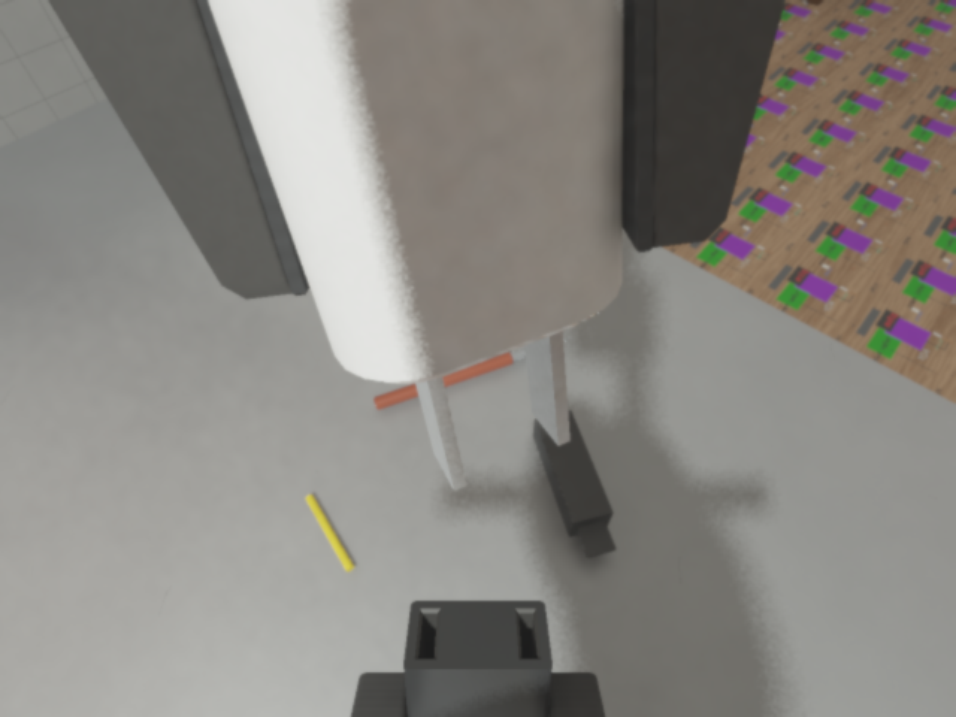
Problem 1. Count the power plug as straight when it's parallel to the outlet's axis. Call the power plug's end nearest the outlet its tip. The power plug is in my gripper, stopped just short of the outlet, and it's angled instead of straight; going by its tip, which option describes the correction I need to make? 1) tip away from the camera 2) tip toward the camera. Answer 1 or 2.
2
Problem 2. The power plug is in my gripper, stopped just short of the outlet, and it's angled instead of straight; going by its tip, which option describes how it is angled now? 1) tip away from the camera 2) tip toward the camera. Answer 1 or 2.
1
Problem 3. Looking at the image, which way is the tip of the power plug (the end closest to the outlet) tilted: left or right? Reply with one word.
right
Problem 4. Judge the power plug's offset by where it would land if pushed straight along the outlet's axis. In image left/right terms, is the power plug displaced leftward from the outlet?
No
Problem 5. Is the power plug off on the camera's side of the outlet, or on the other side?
the other side
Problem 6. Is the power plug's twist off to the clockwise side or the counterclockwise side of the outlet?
counterclockwise
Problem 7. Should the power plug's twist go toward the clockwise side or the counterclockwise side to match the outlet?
clockwise
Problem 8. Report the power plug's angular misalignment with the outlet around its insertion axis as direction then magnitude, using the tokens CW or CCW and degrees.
CCW 23
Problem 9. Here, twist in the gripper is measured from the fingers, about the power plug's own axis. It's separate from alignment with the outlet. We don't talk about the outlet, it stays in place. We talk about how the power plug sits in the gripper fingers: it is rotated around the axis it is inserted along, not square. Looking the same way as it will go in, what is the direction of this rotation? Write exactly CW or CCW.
CCW
